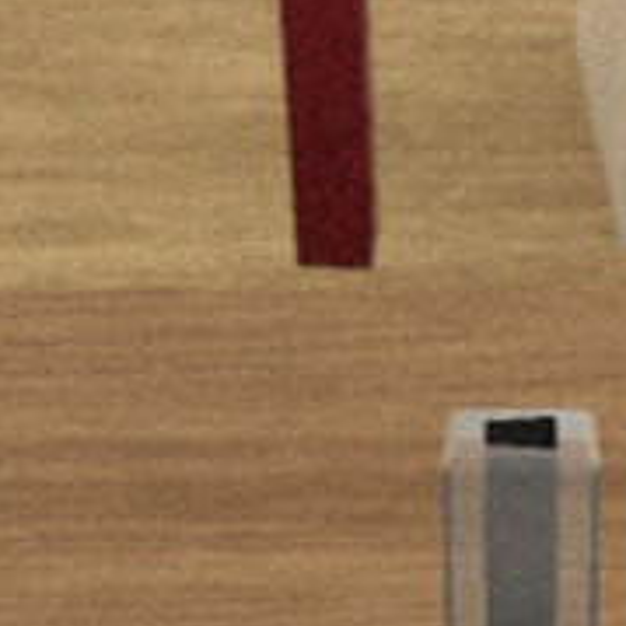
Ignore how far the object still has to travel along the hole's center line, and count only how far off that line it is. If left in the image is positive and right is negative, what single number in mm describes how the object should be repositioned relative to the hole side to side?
-6.4 mm

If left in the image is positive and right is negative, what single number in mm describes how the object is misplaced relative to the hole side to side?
+6.4 mm

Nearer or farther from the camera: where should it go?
farther
